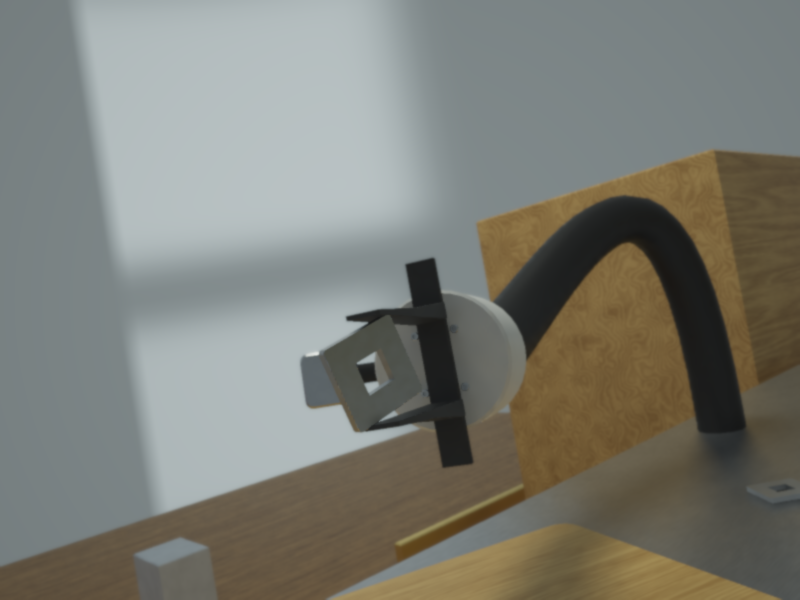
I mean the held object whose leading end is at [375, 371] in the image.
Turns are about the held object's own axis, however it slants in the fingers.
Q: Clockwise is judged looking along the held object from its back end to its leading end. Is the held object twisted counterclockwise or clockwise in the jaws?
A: clockwise
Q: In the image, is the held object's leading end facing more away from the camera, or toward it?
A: toward
